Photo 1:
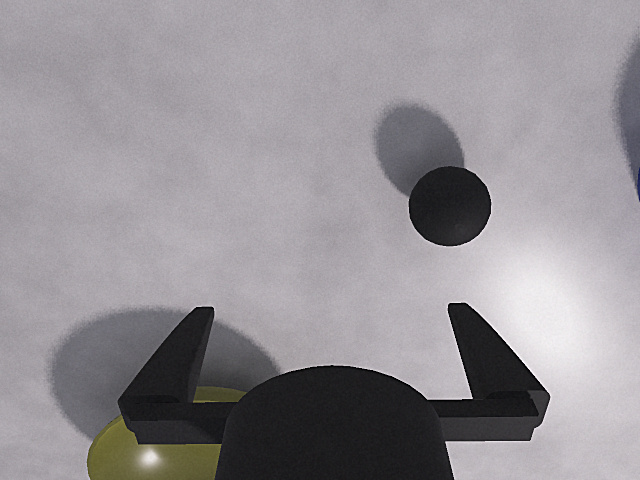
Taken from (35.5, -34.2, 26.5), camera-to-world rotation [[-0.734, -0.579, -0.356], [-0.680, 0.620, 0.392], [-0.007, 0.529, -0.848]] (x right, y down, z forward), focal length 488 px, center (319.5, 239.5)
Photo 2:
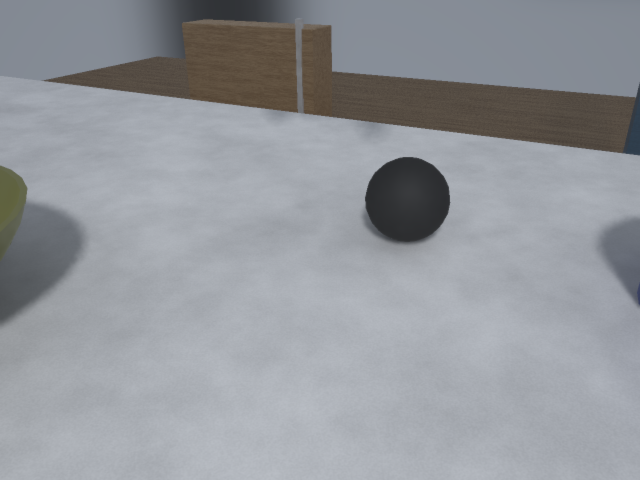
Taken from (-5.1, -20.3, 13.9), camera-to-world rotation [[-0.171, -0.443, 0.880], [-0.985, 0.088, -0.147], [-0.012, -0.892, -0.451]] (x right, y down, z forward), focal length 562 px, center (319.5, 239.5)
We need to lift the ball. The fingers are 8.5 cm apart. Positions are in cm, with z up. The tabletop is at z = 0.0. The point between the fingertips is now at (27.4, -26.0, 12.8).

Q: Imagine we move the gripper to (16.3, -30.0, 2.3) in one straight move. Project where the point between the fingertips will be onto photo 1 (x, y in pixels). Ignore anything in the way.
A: (510, 255)

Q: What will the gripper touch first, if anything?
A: Nothing

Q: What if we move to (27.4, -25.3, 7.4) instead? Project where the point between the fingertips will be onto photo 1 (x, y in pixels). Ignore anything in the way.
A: (318, 242)

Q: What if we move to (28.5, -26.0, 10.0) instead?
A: (309, 249)

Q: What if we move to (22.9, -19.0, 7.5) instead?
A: (302, 362)

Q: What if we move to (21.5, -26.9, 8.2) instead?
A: (433, 300)
